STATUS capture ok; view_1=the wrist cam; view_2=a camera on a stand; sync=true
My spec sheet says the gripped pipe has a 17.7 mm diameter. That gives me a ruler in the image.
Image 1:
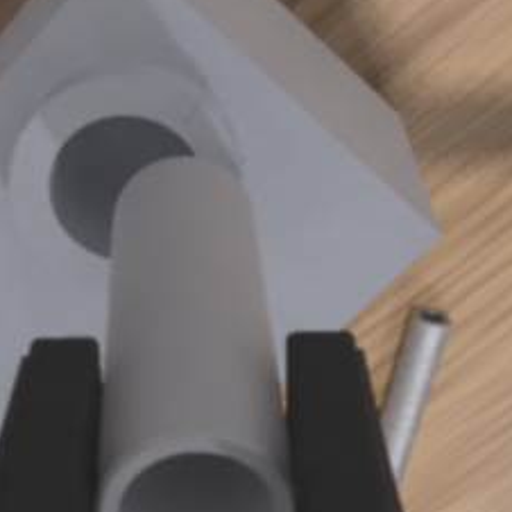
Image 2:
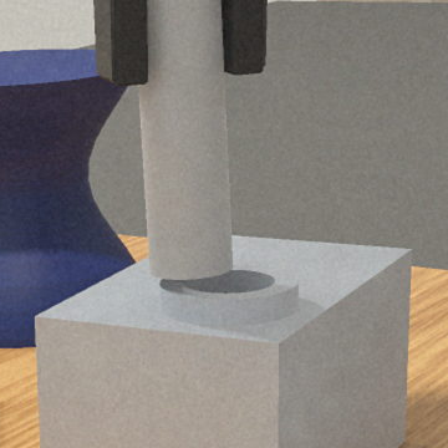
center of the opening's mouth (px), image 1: (126, 190)
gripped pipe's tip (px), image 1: (184, 223)
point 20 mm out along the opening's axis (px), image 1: (116, 257)
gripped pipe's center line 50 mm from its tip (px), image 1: (193, 449)
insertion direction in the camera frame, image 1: [0.00, -0.50, 0.87]
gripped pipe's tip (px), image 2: (191, 269)
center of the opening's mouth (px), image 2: (228, 281)
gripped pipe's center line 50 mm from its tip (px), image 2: (178, 32)
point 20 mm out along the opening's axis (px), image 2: (228, 188)
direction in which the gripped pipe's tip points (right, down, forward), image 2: [0.11, 0.94, 0.32]
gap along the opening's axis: 2.6 mm
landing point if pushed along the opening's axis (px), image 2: (191, 281)
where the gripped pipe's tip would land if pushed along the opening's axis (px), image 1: (184, 215)

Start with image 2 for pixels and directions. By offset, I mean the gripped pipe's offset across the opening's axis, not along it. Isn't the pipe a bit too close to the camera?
No

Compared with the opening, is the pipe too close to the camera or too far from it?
Too far

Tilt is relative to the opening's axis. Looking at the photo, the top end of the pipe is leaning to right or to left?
left

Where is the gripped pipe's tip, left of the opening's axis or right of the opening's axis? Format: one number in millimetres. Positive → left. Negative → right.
7.9

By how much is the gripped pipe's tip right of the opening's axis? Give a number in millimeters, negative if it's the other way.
-7.9

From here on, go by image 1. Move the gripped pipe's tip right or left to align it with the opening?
left

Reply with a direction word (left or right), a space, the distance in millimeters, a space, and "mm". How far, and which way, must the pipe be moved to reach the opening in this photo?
left 7.5 mm
